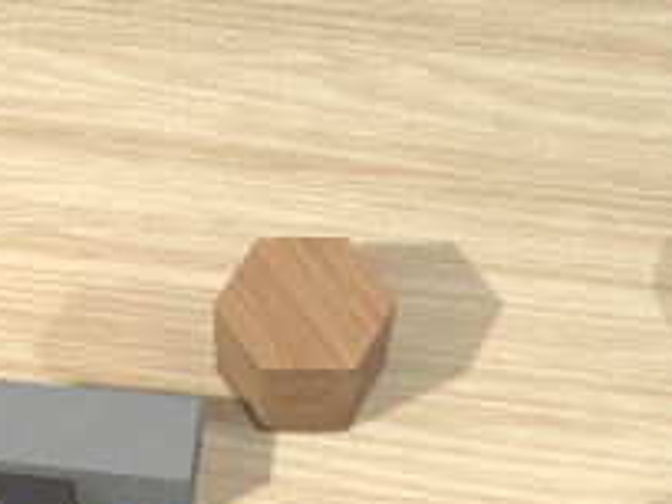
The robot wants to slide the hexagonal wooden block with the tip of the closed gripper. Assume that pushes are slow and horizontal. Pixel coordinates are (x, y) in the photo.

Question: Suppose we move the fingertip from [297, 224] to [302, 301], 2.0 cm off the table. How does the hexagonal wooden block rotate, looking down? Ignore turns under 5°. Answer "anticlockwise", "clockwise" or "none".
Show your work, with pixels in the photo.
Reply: In the photo, it goes mostly down.
The center of mass is at [303, 336].
The push's line passes through the center of mass.
Pushing down, through the center of mass, slides it with almost no turn.
Answer: none
